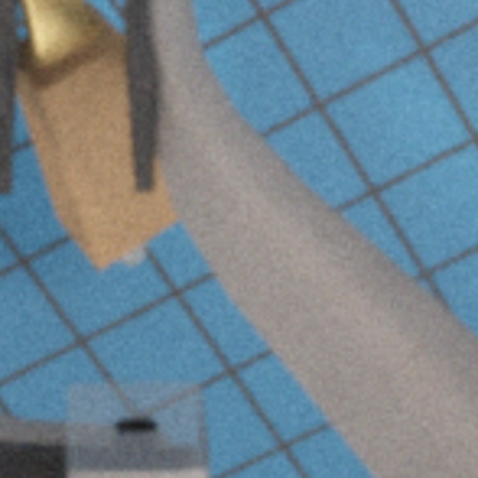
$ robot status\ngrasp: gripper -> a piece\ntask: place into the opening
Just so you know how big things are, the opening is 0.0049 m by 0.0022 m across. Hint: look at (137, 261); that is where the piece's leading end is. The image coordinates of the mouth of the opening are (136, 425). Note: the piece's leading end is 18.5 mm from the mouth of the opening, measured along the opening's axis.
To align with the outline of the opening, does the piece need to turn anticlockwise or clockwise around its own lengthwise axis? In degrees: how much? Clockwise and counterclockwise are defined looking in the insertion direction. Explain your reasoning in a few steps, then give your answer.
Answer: Across its tip, its midline runs from (129, 265) to (144, 256)
Matched to the opening, that would run from (128, 262) to (145, 259)
So it's rolled about 28° anticlockwise
Answer: 28° clockwise
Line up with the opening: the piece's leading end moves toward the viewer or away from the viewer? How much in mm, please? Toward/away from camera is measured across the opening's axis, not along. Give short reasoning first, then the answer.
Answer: Tip at (137, 261), opening at (136, 425)
Gap along the axis ≈ 18.5 mm
Pushed straight in, it lands at (136, 391)
Its miss has a component of 33.9 px away from the viewer
Scale that way ≈ 6.83 px/mm
Offset = 33.9 / 6.83 = 5.0 mm
Answer: 5.0 mm toward
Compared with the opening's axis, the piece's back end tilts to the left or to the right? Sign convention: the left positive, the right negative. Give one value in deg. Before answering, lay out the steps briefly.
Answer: Tip at (137, 261)
30 mm back along its center line: (70, 60)
If it were straight, that would be at (138, 20)
The difference has a component of 66.3 px to the left
At about 10.2 px/mm, that's 66.3 / 10.2 = 6.5 mm
Its back end leans asin(6.5 / 30) = 13° that way, so its tip points to the right
Answer: 13
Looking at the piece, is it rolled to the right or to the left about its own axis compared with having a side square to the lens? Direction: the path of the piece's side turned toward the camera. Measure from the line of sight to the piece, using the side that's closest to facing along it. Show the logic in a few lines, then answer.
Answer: Across its tip, its midline runs from (129, 265) to (144, 256)
Square to the camera, that would run from (128, 263) to (145, 258)
So it's rolled about 17° to the right
Answer: Right
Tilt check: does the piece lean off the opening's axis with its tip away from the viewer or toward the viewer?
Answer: Away
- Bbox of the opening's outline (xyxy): [114, 417, 157, 433]
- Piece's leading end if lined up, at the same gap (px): (136, 292)
